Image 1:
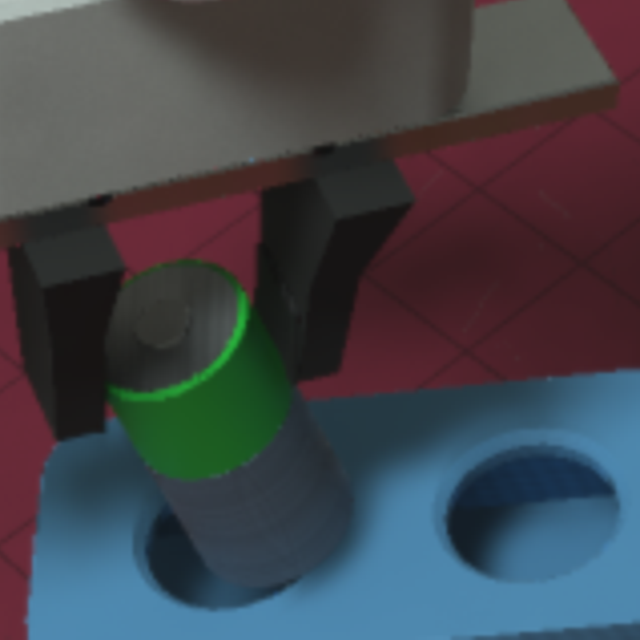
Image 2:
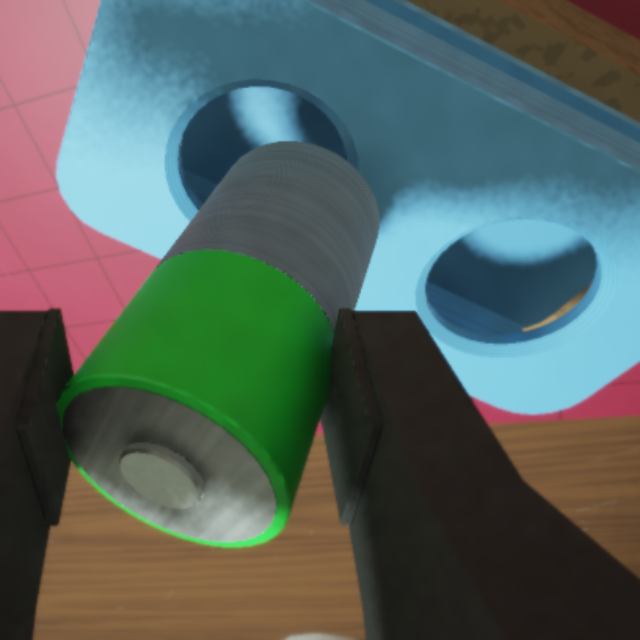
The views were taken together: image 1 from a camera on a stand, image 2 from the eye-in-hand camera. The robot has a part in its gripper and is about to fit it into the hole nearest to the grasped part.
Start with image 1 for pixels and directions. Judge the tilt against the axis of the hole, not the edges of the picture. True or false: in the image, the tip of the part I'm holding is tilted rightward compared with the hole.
True

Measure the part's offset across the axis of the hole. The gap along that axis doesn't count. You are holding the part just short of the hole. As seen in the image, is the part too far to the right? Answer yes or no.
Yes

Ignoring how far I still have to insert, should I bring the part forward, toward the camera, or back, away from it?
I should bring it back.

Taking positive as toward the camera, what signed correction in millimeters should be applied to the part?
-3.2 mm

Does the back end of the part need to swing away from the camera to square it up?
Yes
